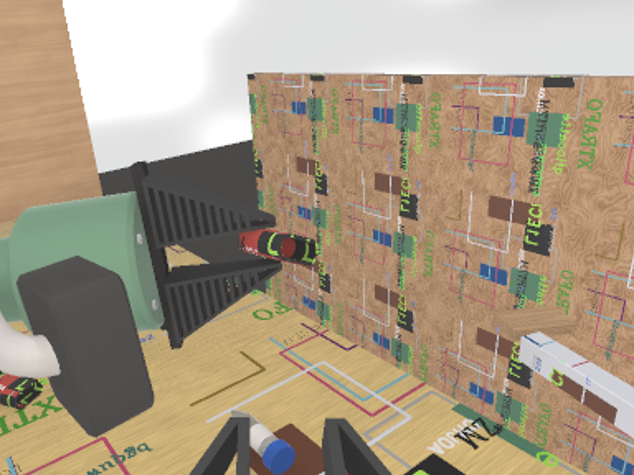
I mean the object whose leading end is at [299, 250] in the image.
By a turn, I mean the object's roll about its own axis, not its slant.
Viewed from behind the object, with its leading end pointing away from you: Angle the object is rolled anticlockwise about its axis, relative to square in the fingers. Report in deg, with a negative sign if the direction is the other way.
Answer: 27.2

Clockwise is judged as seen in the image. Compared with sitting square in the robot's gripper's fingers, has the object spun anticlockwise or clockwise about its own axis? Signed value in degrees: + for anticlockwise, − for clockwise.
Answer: -27.2

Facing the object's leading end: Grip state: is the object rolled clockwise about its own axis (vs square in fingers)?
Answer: yes

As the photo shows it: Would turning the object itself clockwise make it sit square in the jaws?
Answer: no
